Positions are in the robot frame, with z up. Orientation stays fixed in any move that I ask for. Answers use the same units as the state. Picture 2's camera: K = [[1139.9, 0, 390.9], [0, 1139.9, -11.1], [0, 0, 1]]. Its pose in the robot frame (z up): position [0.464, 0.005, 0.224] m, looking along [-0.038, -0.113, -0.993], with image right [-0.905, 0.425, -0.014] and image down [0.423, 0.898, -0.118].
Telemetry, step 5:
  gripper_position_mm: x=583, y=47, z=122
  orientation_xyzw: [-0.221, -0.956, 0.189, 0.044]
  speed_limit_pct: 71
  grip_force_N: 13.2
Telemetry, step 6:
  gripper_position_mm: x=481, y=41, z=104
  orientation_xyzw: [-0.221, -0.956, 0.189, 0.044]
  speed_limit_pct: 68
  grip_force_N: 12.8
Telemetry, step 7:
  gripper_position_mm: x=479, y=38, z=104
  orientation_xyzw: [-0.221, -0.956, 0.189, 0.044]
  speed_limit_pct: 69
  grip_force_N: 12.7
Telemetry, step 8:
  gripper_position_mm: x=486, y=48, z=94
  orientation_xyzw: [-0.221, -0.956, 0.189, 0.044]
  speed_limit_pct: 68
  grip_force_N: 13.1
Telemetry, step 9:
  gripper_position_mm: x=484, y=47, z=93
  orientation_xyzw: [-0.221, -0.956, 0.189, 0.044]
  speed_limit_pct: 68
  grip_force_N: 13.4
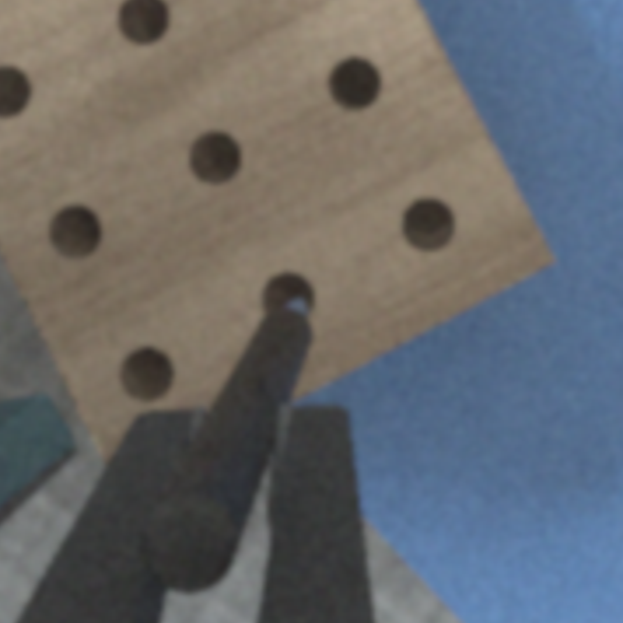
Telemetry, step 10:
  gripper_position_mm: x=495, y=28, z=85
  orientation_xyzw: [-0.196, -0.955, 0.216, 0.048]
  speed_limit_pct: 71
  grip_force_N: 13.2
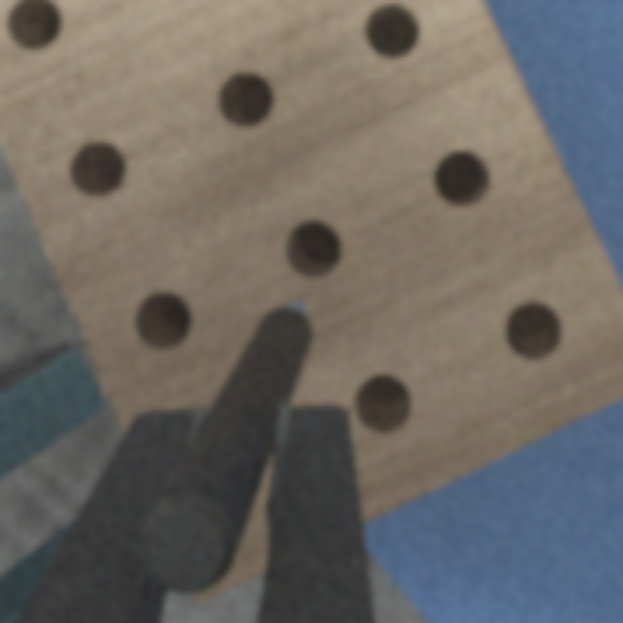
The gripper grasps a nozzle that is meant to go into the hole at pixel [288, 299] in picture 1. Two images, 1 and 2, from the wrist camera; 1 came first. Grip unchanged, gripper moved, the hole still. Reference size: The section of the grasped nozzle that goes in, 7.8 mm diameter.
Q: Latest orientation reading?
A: [-0.196, -0.955, 0.216, 0.048]
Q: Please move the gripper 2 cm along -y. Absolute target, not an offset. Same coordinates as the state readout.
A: x=495, y=8, z=85
